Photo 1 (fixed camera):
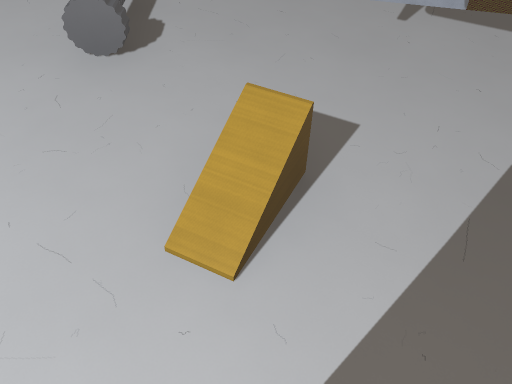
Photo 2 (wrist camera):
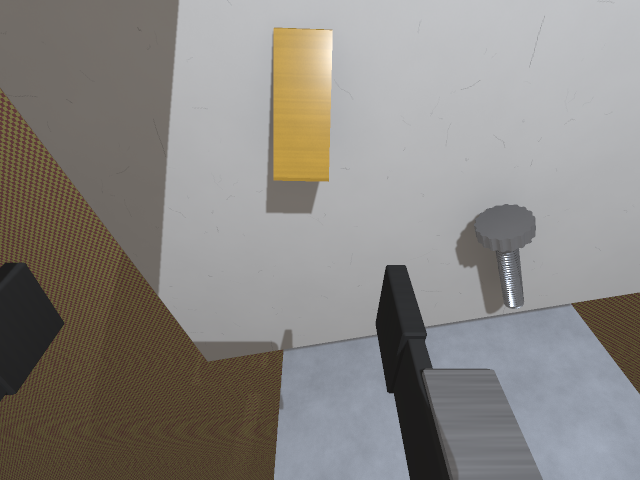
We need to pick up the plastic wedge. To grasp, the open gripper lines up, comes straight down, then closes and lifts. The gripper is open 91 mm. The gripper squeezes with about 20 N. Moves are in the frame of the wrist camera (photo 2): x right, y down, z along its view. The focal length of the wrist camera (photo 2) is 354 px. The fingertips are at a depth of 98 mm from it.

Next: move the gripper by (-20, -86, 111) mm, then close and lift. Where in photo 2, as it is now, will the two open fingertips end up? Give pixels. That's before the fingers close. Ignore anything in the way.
(159, 118) and (315, 120)

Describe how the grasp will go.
A finger hits the plastic wedge on the way in.
